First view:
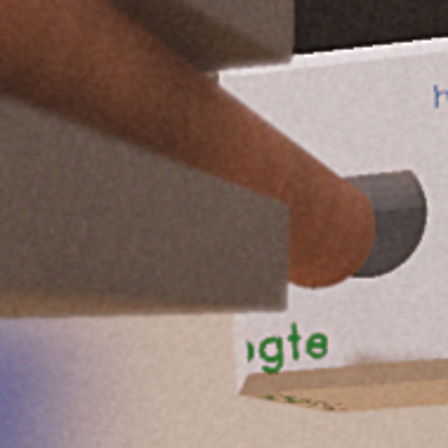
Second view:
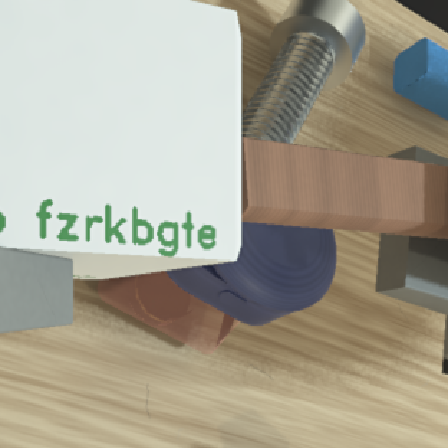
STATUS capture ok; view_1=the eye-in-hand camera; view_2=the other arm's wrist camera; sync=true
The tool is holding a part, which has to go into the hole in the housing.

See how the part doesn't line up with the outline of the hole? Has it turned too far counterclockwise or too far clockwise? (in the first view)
clockwise

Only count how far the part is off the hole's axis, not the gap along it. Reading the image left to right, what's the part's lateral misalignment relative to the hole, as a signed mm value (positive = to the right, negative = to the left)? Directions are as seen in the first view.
-1.3 mm

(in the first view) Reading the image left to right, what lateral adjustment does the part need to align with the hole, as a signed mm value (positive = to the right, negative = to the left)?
+1.3 mm

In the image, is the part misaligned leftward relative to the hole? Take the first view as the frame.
Yes

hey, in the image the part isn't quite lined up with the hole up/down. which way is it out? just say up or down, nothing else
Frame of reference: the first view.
down

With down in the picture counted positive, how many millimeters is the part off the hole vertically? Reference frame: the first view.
2.9 mm

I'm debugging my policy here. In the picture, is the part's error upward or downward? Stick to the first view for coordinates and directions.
Downward
